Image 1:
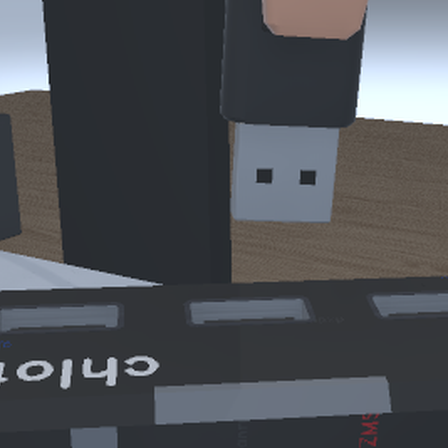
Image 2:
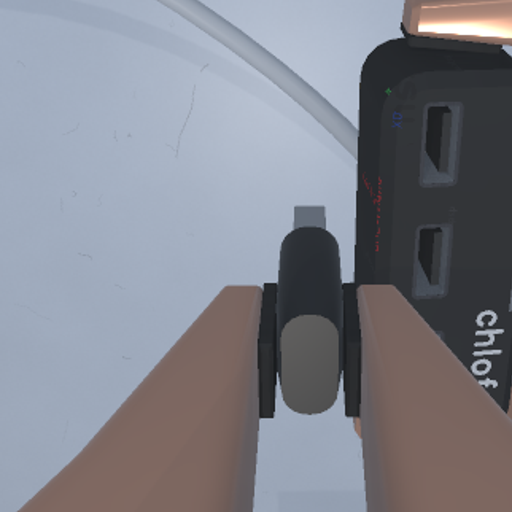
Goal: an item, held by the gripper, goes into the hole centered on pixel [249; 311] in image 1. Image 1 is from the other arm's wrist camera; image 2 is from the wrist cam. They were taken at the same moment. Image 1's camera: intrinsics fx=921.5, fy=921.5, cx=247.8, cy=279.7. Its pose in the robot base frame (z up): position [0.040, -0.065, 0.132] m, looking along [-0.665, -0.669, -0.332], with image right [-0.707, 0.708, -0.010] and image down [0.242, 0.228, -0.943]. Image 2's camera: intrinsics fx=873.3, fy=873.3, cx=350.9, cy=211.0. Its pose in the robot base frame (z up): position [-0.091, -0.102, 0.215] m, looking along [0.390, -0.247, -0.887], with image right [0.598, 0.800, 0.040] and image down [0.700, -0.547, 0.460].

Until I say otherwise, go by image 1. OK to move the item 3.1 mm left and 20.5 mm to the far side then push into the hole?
No. That move goes the wrong way. Tilt the item's rear end 2.3 deg left and 7.4 deg to the near side, pivoting on its tip. Move the item 3.1 mm left and 20.5 mm to the near side. Then push it straight in.

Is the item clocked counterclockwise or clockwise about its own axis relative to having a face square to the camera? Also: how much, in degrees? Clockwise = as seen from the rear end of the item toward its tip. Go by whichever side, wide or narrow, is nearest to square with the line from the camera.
10.1 deg counterclockwise
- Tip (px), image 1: [279, 217]
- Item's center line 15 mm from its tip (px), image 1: [289, 95]
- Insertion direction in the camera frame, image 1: [-0.02, 0.90, 0.44]
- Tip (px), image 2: [309, 242]
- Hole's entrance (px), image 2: [432, 262]
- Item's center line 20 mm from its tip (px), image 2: [309, 308]
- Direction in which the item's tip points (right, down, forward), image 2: [-0.04, -0.39, 0.92]
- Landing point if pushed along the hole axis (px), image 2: [307, 234]
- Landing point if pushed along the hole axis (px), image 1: [279, 234]
